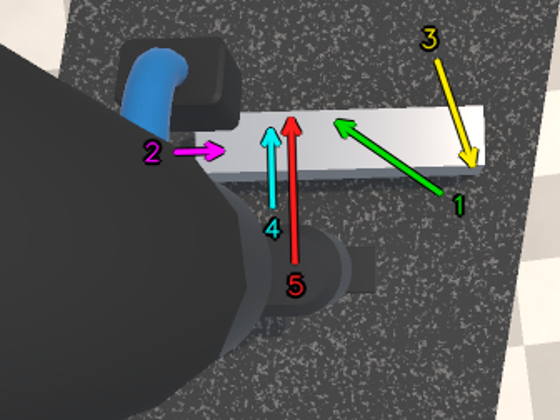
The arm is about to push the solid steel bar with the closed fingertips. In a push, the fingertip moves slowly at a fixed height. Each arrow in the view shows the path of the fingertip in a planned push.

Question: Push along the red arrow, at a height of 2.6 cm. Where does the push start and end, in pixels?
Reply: From [294, 262] to [291, 119]

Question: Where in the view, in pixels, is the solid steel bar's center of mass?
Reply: [343, 145]

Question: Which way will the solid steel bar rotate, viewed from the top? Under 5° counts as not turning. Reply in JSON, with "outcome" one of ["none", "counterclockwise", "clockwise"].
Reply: {"outcome": "clockwise"}
